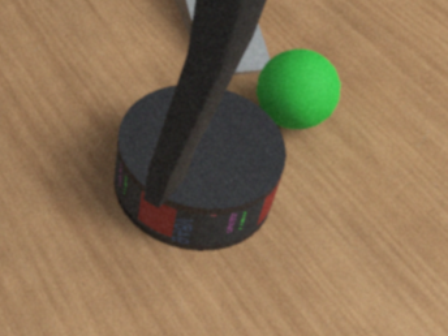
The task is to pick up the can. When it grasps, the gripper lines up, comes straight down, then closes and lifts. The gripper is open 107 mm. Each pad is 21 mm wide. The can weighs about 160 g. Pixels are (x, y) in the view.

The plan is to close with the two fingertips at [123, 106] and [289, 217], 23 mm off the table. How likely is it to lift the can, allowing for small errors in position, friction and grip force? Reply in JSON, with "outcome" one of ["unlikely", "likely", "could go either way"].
{"outcome": "likely"}
